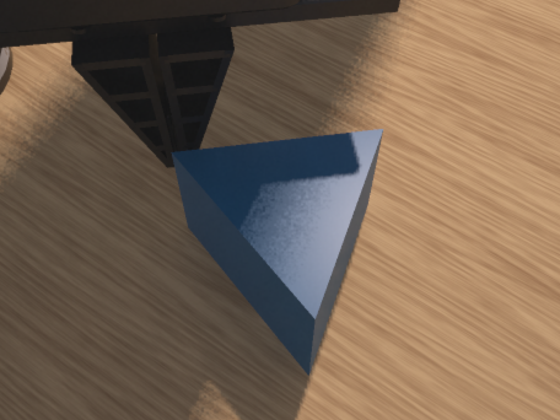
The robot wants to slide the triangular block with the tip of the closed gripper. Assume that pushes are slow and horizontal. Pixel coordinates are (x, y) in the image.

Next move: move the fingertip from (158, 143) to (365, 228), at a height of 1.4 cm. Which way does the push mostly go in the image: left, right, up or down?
right

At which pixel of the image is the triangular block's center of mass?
(289, 231)

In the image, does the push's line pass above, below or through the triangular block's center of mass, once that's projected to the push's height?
Above it

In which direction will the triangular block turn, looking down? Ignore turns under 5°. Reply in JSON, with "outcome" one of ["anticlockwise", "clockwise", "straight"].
{"outcome": "clockwise"}
